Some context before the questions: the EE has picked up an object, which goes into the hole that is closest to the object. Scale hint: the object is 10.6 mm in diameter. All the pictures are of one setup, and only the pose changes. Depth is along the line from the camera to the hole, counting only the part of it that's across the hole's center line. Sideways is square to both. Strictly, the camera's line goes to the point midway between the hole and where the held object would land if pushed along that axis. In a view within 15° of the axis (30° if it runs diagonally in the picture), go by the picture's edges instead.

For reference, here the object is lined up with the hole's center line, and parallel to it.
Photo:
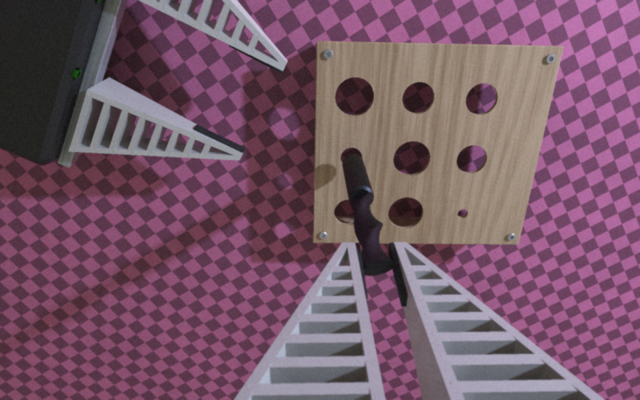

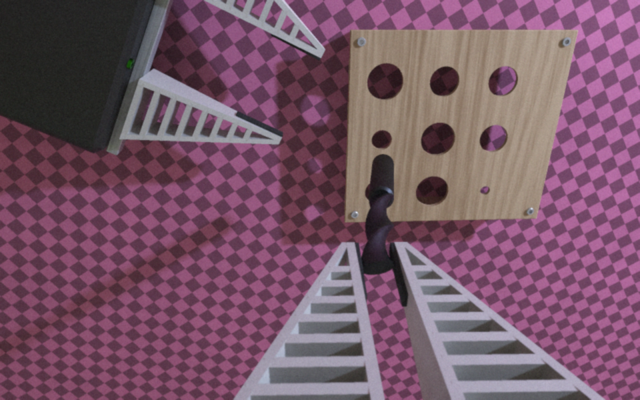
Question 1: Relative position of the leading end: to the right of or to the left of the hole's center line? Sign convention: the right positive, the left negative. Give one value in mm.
-5.2
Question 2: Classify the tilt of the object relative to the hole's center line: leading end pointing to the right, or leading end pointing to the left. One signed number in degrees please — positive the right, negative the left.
10
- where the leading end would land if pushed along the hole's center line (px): (374, 147)
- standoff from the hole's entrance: 26.3 mm

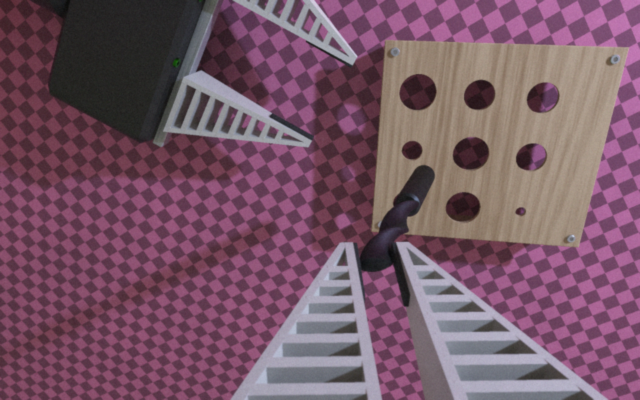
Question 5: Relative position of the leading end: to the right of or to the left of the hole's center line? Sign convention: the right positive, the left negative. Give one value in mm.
3.1
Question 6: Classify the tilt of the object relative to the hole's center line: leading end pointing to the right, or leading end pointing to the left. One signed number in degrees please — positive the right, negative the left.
13
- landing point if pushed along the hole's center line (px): (420, 159)
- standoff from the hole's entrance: 27.9 mm

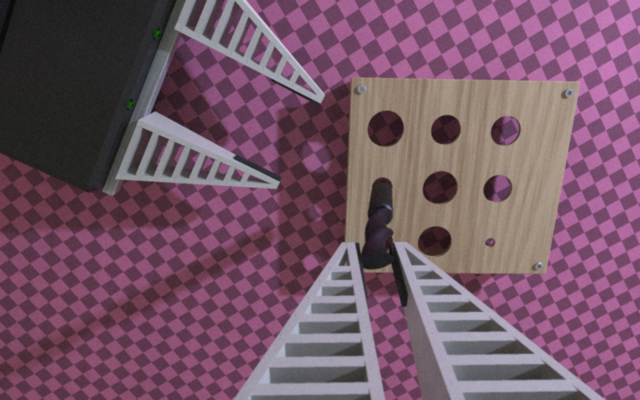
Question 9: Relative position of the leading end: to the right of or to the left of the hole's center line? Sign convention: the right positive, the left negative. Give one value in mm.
-1.4
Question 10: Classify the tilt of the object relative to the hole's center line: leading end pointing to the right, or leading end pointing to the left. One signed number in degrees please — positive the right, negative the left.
7
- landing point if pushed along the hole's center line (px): (378, 185)
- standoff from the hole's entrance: 12.4 mm

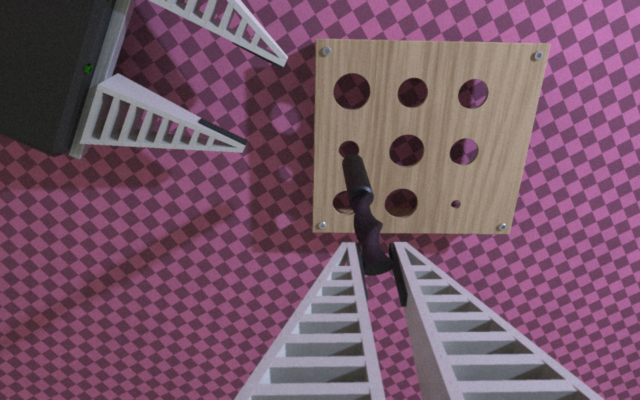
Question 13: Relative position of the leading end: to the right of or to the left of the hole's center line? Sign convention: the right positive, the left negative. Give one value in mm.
0.2
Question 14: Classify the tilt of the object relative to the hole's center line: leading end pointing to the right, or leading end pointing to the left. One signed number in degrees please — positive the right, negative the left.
0
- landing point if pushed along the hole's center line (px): (349, 150)
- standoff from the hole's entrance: 19.3 mm

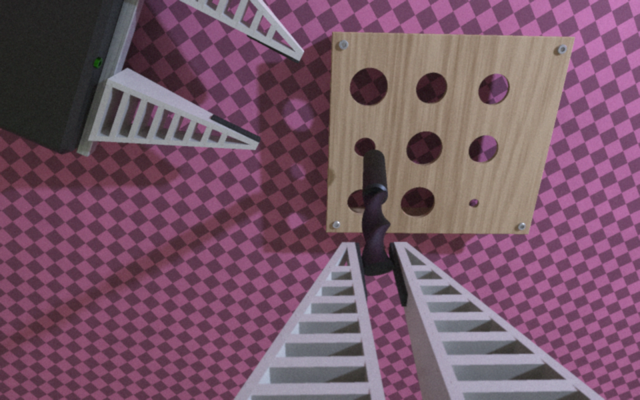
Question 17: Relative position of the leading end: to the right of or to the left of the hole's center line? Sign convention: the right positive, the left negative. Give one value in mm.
2.3
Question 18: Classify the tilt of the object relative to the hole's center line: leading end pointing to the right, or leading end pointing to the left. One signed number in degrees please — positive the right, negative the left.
7
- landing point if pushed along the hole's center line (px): (370, 150)
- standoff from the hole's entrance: 13.3 mm

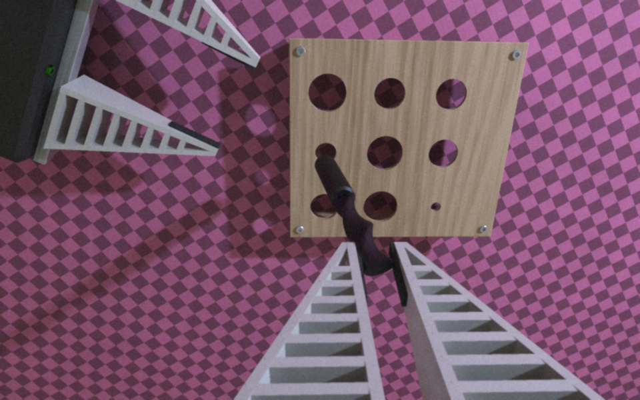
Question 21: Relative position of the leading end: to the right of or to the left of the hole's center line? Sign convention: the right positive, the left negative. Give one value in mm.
-1.5
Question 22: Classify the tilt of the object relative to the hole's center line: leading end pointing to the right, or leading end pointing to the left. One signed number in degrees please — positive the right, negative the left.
-7
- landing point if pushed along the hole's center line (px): (323, 155)
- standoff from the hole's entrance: 13.9 mm

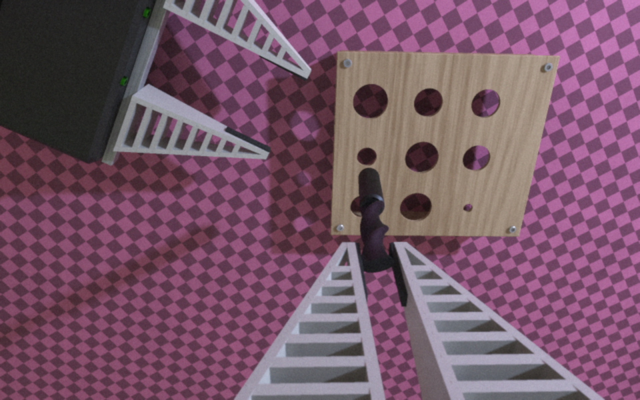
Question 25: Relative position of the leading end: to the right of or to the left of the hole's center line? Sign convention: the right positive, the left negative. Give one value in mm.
-2.3
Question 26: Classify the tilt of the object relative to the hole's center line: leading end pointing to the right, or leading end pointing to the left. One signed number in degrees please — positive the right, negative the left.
3
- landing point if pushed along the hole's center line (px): (362, 157)
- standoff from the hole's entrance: 29.9 mm
